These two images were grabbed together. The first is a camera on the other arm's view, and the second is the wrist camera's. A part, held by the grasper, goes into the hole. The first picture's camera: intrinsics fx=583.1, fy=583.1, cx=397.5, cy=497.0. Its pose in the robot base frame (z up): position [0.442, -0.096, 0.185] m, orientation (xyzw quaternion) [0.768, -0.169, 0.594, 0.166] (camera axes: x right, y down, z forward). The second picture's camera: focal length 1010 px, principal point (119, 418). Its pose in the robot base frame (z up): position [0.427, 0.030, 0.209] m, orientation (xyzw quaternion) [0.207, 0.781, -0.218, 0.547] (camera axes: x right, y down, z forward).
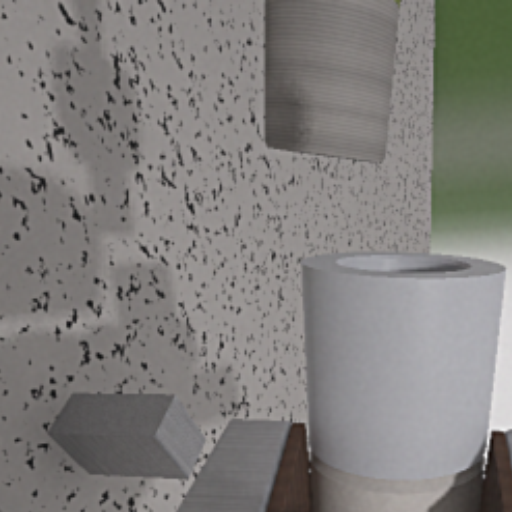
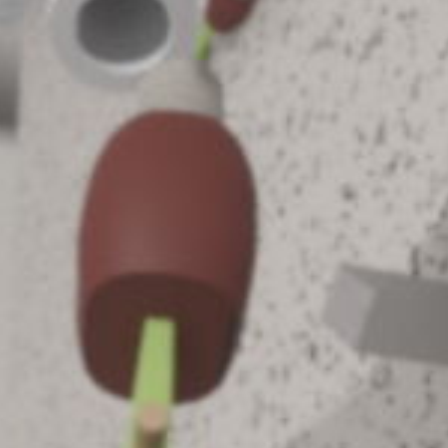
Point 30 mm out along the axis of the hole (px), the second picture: (123, 162)
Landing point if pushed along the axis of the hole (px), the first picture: (327, 257)
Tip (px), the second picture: (181, 93)
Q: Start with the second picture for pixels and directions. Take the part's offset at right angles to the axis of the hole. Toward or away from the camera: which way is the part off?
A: Away from the camera
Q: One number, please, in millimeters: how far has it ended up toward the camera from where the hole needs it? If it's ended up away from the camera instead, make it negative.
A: -4.2 mm
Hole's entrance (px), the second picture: (123, 30)
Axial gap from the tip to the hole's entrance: 10.0 mm
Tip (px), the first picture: (325, 155)
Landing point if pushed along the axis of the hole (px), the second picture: (179, 53)
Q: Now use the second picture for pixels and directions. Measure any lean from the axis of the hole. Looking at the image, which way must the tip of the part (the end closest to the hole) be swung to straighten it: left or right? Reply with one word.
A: left
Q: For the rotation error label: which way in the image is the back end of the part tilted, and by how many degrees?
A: Left, 5°
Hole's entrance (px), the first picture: (403, 263)
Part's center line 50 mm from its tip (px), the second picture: (156, 352)
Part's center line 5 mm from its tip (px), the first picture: (328, 99)
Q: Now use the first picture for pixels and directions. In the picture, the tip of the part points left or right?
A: left
